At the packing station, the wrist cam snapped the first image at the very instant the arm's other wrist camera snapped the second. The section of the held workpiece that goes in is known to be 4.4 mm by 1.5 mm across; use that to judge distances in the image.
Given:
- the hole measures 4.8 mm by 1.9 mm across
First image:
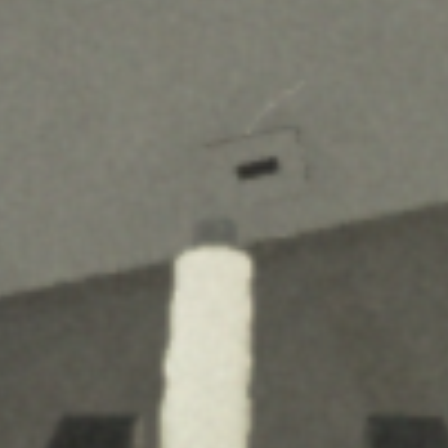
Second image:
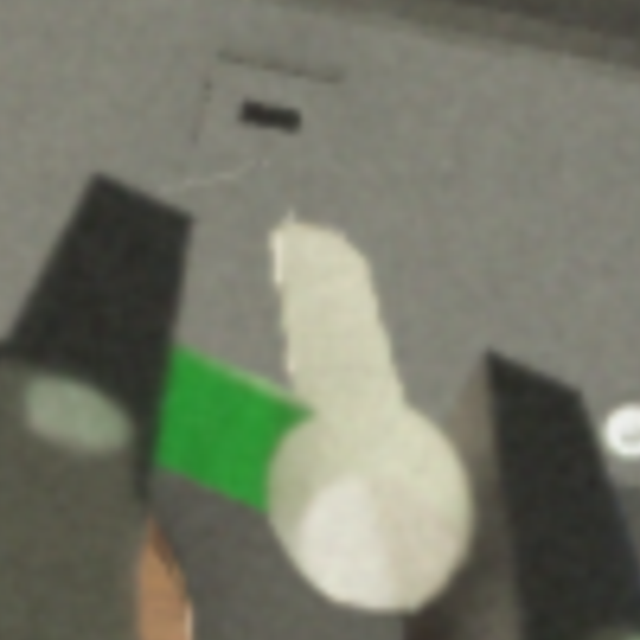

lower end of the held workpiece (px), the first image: (216, 221)
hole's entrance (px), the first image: (257, 169)
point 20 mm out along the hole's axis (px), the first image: (255, 235)
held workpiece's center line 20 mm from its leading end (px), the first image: (211, 316)
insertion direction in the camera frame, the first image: [0.00, -0.35, 0.94]
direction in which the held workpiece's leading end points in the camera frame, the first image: [0.00, -0.42, 0.91]
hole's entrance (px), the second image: (269, 116)
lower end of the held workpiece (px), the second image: (312, 222)
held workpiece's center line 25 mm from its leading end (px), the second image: (332, 317)
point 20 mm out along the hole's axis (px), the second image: (270, 191)
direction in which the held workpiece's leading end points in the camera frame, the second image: [-0.05, -0.13, 0.99]
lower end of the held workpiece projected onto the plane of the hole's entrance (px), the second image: (308, 149)
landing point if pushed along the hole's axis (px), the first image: (221, 159)
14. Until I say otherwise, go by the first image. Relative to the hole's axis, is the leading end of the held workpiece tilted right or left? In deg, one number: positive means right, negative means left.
-1
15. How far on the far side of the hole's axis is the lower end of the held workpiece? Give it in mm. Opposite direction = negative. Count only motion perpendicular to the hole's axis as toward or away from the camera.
-1
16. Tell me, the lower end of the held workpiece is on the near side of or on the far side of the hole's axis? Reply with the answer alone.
near side
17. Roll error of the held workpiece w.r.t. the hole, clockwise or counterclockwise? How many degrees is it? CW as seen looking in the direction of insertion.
Can't tell exactly from this view: somewhere between 24 degrees clockwise and 5 degrees counterclockwise. I'd look again from closer, or from another side.
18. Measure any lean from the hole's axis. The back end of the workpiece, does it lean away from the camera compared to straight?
Yes
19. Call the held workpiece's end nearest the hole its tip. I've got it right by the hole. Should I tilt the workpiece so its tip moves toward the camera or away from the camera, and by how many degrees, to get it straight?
Tip away from the camera, 4°
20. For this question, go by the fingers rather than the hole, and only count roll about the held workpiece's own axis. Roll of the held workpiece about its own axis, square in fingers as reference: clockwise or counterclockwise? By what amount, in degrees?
Can't tell exactly from this view: somewhere between 8 degrees clockwise and 21 degrees counterclockwise. A closer look or another angle would help.
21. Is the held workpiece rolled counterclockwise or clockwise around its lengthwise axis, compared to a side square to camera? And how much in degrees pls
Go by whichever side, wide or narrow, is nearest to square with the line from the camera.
Unclear from this view: probably between 2 degrees clockwise and 26 degrees counterclockwise. I'd look again from closer, or from another side.
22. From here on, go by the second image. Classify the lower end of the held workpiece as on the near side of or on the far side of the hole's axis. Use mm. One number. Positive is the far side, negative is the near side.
3
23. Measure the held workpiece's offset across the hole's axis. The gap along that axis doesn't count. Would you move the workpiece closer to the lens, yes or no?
Yes
